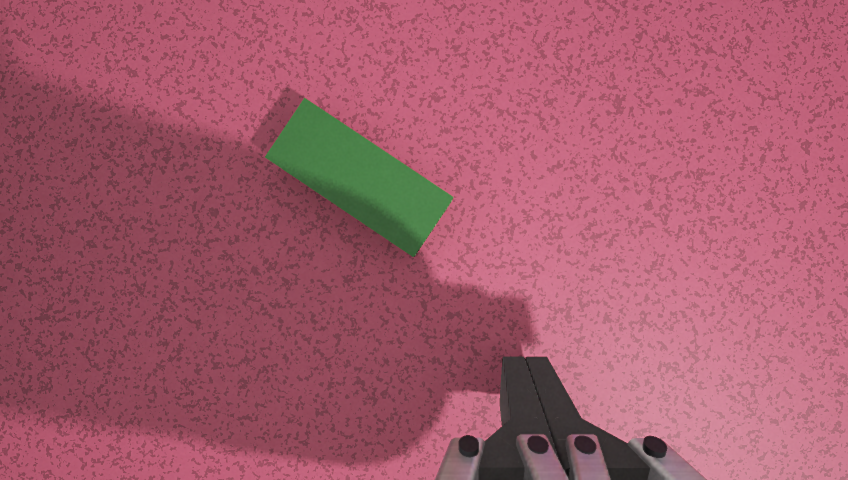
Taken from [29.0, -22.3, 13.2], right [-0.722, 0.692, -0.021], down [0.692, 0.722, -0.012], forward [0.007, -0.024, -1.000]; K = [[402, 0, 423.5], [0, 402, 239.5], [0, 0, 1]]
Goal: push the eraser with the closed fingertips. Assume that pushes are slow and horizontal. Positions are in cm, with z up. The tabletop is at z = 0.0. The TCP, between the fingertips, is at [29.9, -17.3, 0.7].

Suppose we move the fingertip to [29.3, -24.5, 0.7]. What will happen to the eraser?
It slides along with almost no turn.
